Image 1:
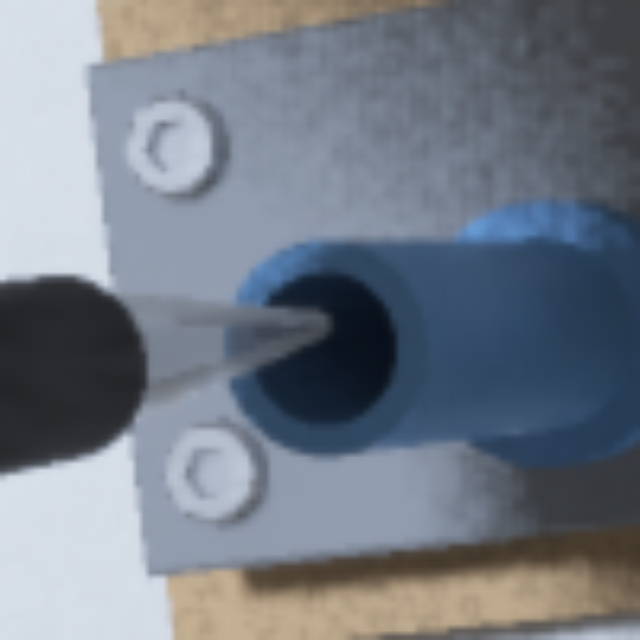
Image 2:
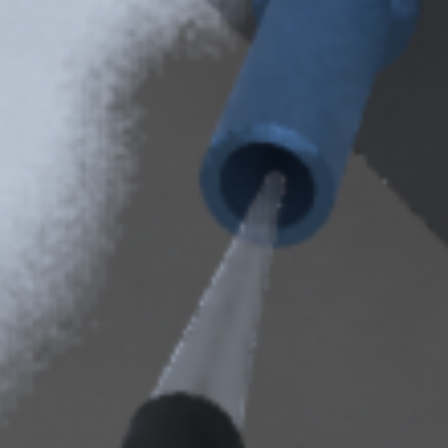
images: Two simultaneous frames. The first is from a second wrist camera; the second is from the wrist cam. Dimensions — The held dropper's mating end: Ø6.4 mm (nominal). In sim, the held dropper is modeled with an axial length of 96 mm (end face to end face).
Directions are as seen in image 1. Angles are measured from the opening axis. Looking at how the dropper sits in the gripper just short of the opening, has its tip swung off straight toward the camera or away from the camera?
Its tip has swung 2° away from the camera.

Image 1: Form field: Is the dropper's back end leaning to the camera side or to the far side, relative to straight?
The back end leans 2° to the camera side.

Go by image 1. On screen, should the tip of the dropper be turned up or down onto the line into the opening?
down
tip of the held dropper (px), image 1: x=317, y=325
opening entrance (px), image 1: x=323, y=348
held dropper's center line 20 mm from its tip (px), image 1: x=160, y=351
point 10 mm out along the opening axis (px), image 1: x=240, y=354
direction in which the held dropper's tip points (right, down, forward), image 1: [0.48, -0.10, 0.87]
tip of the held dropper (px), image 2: x=276, y=178
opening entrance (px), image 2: x=266, y=186
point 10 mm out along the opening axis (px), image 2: x=240, y=256
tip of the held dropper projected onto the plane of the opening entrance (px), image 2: x=276, y=176
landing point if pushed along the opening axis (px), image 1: x=319, y=325
